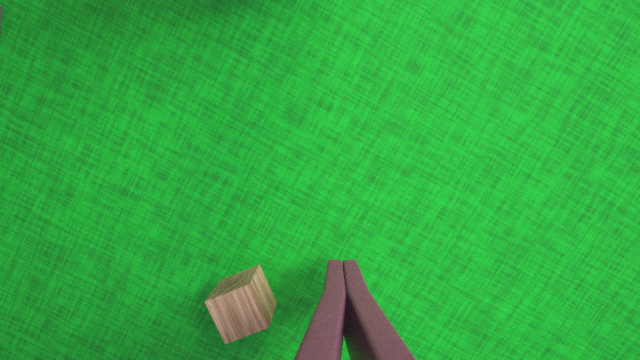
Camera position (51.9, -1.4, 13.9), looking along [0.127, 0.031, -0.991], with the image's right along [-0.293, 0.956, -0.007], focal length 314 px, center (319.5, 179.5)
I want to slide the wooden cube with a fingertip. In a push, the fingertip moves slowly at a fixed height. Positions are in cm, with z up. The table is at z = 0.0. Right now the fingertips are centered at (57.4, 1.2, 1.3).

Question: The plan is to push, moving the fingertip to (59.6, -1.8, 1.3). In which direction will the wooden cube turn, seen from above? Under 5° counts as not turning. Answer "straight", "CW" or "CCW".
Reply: CW
